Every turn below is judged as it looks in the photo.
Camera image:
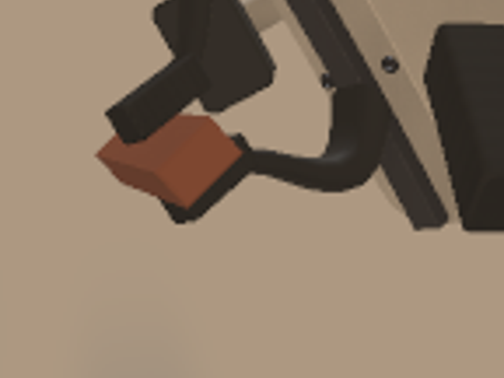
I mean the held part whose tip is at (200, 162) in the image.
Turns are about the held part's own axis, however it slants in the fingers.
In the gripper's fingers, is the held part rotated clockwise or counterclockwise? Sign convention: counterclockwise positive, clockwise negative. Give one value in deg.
10
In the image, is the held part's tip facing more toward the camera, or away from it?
Toward
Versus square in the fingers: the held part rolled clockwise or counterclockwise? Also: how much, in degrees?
10° counterclockwise
